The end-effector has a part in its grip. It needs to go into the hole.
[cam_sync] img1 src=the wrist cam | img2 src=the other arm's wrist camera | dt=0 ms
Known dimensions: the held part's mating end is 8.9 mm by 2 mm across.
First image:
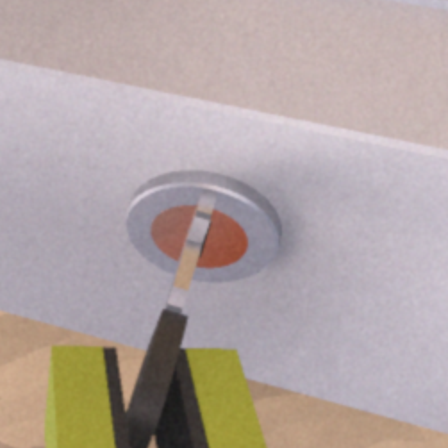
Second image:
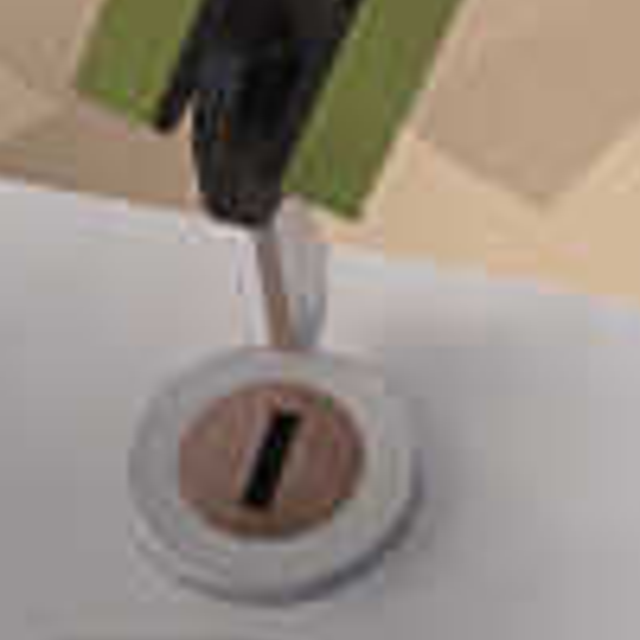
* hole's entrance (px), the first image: [198, 238]
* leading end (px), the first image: [207, 196]
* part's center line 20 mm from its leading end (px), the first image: [171, 313]
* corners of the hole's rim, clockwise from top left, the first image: [195, 217], [211, 221], [200, 257], [185, 253]
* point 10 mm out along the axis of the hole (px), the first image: [182, 290]
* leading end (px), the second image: [307, 331]
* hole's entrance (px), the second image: [270, 460]
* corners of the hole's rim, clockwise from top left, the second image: [273, 408], [302, 414], [268, 513], [238, 506]
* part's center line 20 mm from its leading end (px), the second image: [284, 182]
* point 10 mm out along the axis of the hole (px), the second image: [258, 391]
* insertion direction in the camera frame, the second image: [0.02, 0.56, 0.83]
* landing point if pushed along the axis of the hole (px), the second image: [309, 341]
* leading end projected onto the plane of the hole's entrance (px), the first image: [210, 188]
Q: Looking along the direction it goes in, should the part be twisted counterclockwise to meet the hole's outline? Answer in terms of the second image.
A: Yes.
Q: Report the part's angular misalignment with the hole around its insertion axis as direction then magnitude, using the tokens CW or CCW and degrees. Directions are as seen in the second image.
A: CW 4
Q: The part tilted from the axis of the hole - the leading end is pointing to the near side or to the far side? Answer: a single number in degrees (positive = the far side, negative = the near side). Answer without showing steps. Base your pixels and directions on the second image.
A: 0
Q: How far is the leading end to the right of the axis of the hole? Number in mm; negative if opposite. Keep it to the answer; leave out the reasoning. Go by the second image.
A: 4.6
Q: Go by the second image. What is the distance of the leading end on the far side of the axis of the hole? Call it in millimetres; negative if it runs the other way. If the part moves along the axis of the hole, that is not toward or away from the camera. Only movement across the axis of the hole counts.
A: 10.6
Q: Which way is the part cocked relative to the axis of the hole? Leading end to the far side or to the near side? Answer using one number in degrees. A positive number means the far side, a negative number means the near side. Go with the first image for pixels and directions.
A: 0
